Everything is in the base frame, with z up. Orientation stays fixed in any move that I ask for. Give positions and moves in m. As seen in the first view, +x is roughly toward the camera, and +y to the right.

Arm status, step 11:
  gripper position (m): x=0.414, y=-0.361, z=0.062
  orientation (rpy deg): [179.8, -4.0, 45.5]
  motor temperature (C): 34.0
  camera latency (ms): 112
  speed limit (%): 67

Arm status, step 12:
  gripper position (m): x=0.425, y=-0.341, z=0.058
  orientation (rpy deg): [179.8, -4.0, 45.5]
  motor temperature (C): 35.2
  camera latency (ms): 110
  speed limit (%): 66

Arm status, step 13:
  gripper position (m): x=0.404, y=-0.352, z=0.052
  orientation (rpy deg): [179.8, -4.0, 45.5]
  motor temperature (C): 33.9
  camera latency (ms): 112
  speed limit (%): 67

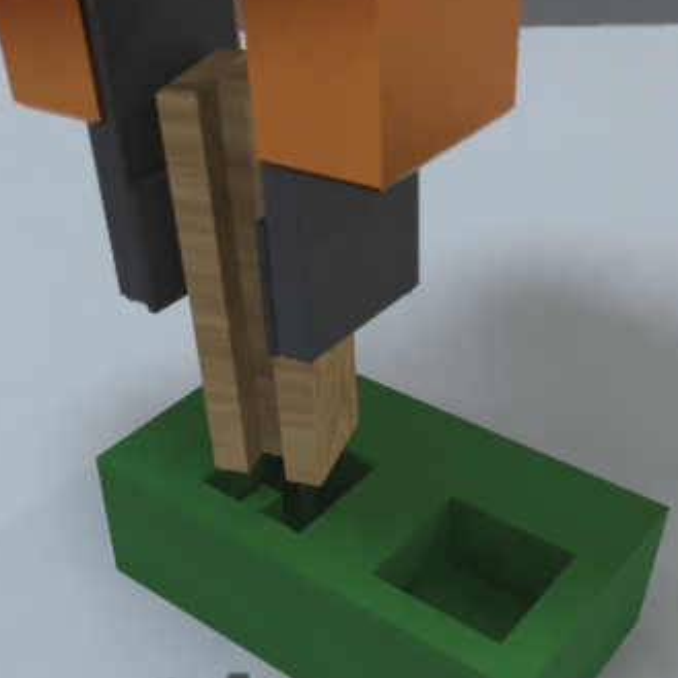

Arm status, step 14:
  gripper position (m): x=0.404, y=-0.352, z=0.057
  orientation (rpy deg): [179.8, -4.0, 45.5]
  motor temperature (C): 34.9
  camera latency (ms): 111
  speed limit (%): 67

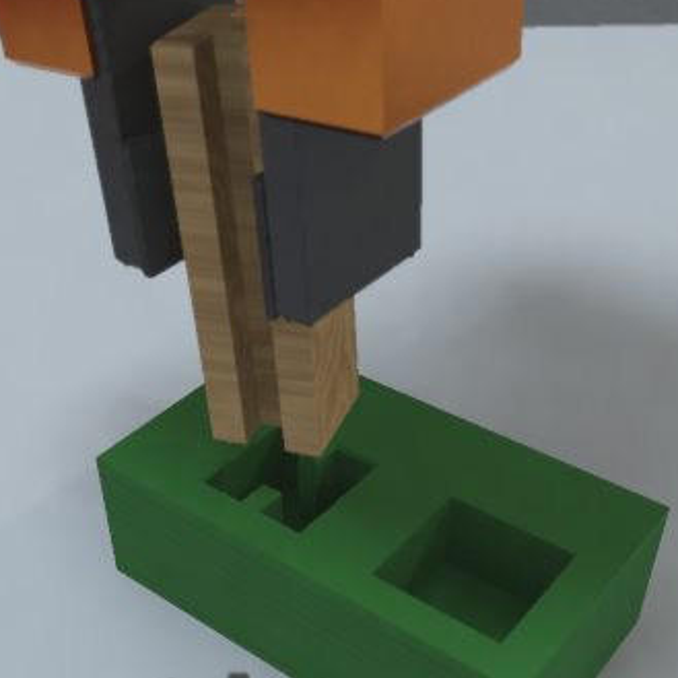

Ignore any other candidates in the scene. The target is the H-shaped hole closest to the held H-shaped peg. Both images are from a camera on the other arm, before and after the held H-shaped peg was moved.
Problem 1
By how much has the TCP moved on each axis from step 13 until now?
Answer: x=0.000, y=0.000, z=0.005

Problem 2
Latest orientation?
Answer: [179.8, -4.0, 45.5]

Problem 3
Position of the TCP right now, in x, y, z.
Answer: x=0.404, y=-0.352, z=0.057
